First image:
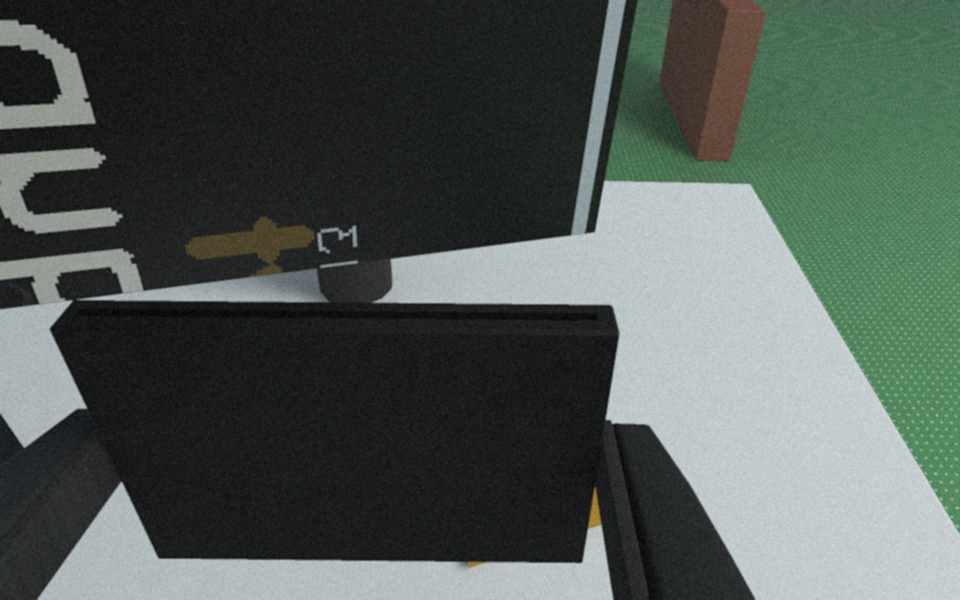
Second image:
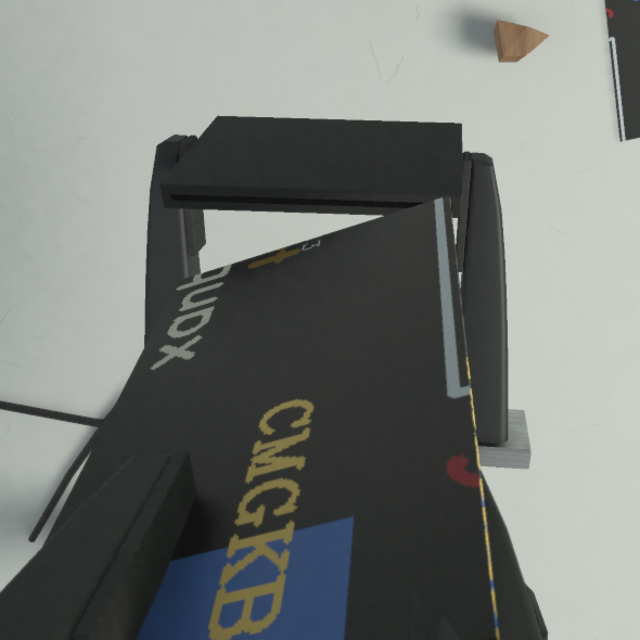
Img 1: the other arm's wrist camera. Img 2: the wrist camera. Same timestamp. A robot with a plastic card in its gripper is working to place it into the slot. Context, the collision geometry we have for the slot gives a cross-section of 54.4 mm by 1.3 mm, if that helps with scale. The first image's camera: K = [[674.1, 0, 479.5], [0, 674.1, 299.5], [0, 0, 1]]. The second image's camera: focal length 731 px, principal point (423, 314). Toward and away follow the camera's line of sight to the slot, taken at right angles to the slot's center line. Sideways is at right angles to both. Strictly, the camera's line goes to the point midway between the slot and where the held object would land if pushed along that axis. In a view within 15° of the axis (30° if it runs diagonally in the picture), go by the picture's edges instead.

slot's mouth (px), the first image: (337, 314)
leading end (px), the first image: (331, 265)
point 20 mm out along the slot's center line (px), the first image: (309, 131)
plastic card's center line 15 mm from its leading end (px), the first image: (317, 106)
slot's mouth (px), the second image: (310, 202)
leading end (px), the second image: (310, 240)
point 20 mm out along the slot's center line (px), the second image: (291, 252)
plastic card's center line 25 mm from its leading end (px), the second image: (292, 315)
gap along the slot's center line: 9 mm
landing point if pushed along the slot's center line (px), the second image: (317, 220)
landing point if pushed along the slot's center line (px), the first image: (341, 337)

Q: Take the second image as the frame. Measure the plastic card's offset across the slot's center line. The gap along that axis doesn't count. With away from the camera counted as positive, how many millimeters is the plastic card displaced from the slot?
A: 3 mm

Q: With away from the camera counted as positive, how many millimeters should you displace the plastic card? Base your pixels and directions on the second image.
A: -3 mm

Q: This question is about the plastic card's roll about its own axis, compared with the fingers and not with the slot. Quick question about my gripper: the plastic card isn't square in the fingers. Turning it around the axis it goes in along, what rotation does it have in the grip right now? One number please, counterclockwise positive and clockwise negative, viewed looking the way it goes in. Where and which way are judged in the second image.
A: 18°

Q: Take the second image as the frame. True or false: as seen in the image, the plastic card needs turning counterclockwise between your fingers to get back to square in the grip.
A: False

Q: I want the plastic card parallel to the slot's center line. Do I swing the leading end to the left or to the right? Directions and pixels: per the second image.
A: right

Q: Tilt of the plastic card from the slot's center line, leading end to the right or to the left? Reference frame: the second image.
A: left

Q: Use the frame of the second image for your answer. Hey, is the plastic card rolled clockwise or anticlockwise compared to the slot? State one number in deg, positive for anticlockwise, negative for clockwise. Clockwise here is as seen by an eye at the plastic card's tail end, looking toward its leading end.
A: +20

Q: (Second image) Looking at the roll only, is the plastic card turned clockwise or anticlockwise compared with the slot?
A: anticlockwise

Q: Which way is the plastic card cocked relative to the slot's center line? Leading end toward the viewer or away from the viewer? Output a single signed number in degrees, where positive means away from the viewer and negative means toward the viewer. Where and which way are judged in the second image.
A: +1

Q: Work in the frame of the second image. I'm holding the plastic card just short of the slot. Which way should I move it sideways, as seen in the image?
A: Left.

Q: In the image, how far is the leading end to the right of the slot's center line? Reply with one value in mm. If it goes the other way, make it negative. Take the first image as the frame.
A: 0
